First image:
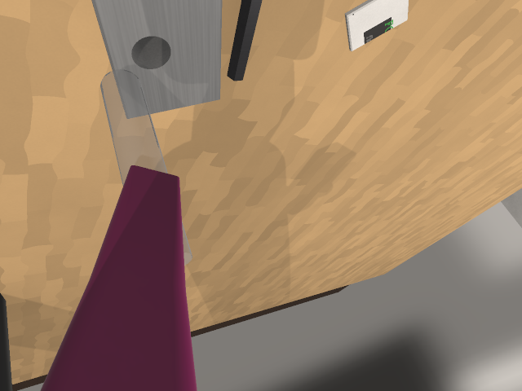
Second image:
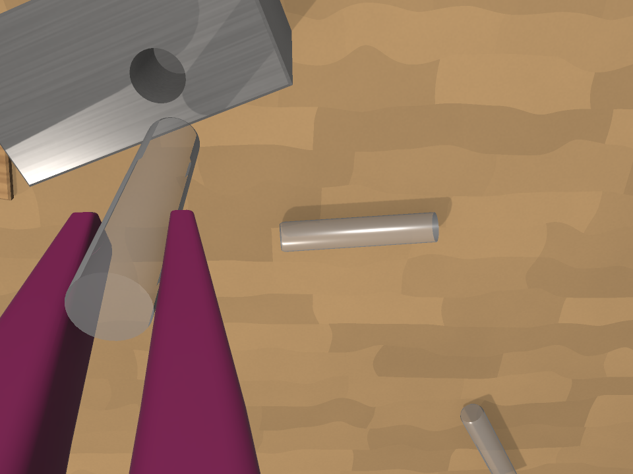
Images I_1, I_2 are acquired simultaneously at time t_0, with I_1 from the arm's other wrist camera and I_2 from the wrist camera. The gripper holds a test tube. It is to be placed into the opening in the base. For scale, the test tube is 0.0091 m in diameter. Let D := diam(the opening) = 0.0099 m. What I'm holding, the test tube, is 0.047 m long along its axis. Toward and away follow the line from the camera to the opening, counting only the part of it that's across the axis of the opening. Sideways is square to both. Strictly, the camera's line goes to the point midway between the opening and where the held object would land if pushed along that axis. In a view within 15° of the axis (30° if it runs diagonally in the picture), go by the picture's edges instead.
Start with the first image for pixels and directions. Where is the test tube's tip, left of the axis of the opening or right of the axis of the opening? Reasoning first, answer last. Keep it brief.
Tip at x=120, y=83, opening at x=151, y=53
Gap along the axis ≈ 8.6 mm
Pushed straight in, it lands at x=113, y=59
Its miss has a component of 38.6 px left
Scale that way ≈ 4.09 px/mm
Offset = 38.6 / 4.09 = 9.4 mm
=> Left

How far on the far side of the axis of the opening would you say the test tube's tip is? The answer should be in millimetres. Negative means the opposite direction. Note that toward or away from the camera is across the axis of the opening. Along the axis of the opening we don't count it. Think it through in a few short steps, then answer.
The first image: tip at x=120, y=83, opening at x=151, y=53
The second image: tip at x=173, y=140, opening at x=157, y=76
Let g be the gap along the axis, d the offset away from the first image's camera, and s the offset to the right in the first image
s ≈ -9.4 mm
In the first image it looks 4.2 mm out along the axis: 0.63 g + 0.77 d + 0.05 s = 4.2
In the second image it looks 7.1 mm out along the axis: 0.33 g - 0.87 d - 0.37 s = 7.1
Solving: g = 8.5 mm, d = -0.9 mm
=> -0.9

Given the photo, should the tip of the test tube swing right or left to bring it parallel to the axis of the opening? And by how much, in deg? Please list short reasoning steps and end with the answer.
Tip at x=120, y=83
20 mm back along its center line: x=137, y=148
If it were straight, that would be at x=139, y=147
The difference has a component of 2.7 px left
At about 4.84 px/mm, that's 2.7 / 4.84 = 0.6 mm
Its rear end leans asin(0.6 / 20) = 2° that way, so its tip points right
=> Left, 2 deg

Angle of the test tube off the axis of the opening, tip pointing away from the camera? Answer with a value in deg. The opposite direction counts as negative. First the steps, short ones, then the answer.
Tip at x=120, y=83
20 mm back along its center line: x=137, y=148
If it were straight, that would be at x=139, y=147
The difference has a component of 0.8 px away from the camera
At about 3.02 px/mm, that's 0.8 / 3.02 = 0.3 mm
Its rear end leans asin(0.3 / 20) = 1° that way, so its tip points towards the camera
=> -1
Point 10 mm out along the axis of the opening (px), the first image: x=161, y=80
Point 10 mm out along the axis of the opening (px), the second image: x=145, y=92
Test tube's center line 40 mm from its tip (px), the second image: x=124, y=270
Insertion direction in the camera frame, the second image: [-0.04, -0.50, 0.86]
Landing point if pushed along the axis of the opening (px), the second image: x=181, y=123

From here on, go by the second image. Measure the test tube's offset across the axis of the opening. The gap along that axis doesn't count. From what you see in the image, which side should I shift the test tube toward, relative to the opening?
The left

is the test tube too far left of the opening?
no
